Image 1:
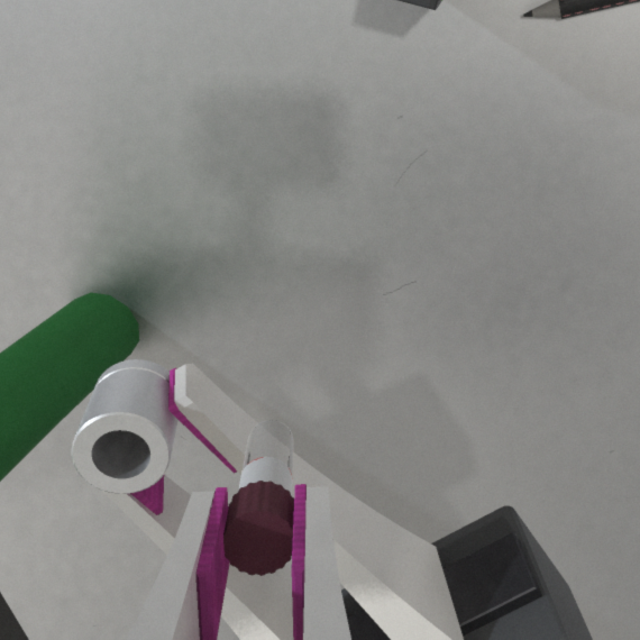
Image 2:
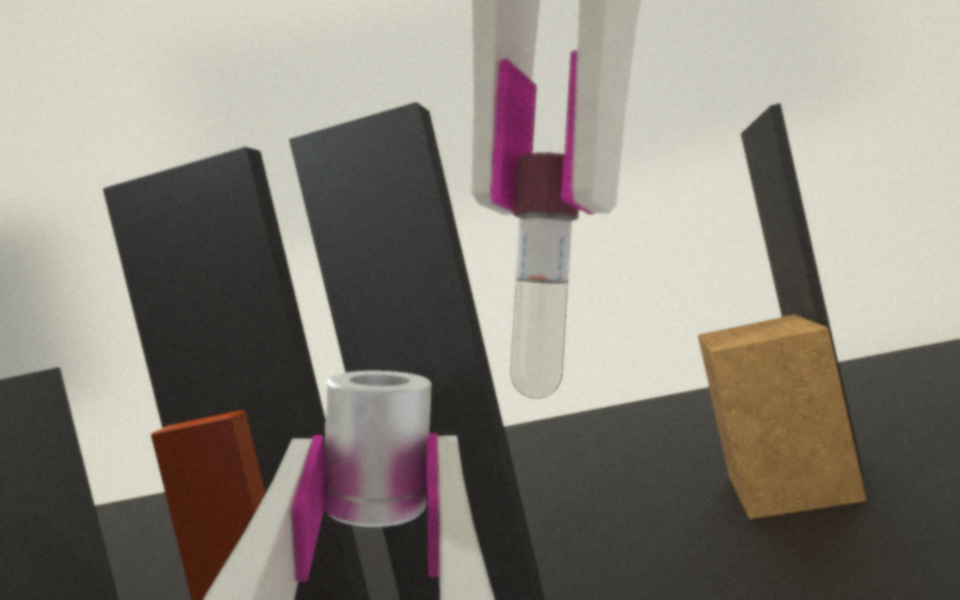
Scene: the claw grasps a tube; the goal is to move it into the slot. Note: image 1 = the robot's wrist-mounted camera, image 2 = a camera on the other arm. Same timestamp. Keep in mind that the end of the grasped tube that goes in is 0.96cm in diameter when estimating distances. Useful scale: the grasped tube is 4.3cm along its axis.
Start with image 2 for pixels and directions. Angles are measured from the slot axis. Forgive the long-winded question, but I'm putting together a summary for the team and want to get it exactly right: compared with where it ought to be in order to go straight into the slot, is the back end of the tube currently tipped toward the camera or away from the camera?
Away

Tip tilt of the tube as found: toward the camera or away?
As found, the tip is tilted 7.6° toward the camera.

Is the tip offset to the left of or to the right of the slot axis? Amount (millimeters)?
right, 29.2 mm

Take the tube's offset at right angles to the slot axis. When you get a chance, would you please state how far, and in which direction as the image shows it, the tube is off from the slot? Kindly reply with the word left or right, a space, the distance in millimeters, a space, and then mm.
right 29.2 mm

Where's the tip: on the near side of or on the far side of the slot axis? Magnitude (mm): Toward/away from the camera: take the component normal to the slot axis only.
near side, 12.0 mm

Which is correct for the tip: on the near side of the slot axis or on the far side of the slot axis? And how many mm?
near side, 12.0 mm
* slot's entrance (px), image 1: [121, 454]
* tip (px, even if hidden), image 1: [271, 433]
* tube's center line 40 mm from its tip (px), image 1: [260, 532]
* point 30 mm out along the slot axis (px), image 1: [93, 547]
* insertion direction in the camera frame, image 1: [-0.15, -0.38, 0.91]
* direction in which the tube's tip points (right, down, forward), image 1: [-0.11, -0.26, 0.96]
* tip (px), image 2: [534, 398]
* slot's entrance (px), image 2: [379, 380]
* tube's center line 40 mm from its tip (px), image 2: [548, 179]
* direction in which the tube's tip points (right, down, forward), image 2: [-0.07, 1.00, -0.05]
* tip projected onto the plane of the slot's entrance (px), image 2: [534, 399]
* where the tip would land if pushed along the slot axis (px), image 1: [271, 433]
